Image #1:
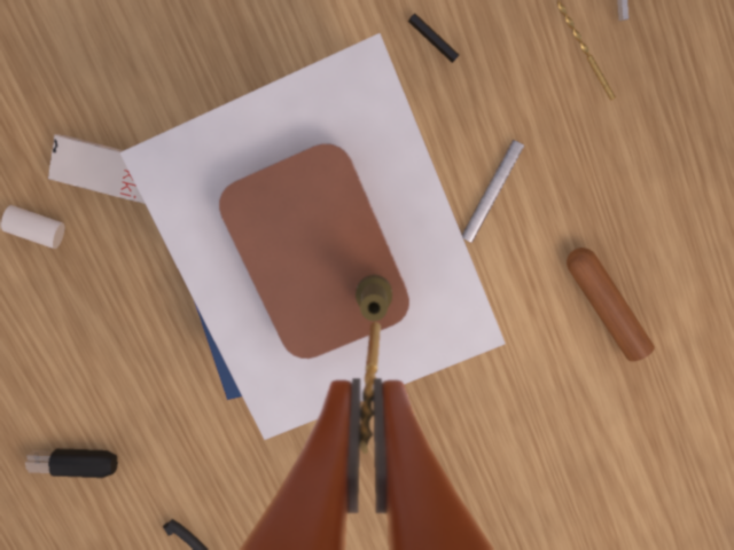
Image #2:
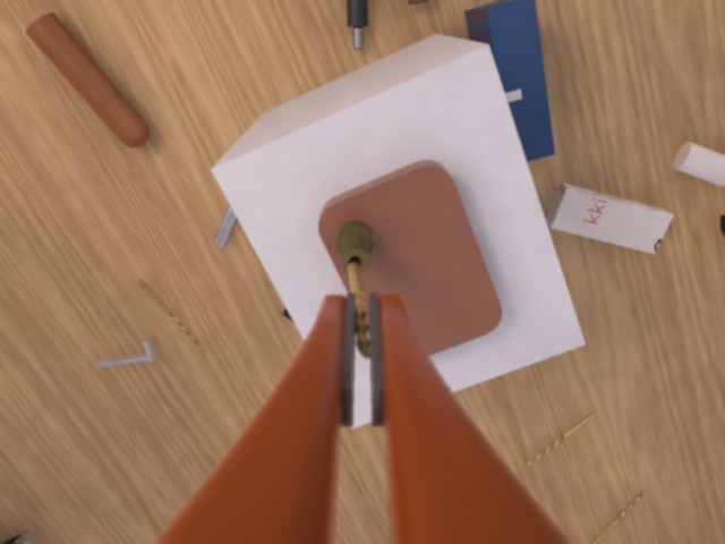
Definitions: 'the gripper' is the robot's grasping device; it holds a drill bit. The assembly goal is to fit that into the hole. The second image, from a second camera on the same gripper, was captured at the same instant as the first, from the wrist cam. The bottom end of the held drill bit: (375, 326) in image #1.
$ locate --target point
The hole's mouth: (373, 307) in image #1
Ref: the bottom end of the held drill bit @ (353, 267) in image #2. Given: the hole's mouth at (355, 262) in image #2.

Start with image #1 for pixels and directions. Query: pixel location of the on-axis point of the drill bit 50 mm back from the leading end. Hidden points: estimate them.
(366, 419)
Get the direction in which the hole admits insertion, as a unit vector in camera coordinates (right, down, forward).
[0.01, -0.20, 0.98]
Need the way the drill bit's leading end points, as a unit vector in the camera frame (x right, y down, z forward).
[0.05, -0.33, 0.94]
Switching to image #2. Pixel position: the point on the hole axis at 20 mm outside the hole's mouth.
(355, 289)
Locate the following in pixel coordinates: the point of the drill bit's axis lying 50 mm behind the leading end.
(362, 331)
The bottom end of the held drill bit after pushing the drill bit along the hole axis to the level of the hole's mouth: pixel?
(353, 253)
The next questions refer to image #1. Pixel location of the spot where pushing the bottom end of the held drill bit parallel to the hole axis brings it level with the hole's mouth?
(375, 316)
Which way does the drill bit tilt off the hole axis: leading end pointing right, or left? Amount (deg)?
Right, 2°
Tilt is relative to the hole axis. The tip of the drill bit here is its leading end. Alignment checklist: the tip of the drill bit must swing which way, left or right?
left
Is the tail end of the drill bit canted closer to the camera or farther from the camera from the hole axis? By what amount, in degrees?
Farther, 8°
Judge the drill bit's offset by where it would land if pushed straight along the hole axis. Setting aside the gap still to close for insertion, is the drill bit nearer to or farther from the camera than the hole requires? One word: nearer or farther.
farther
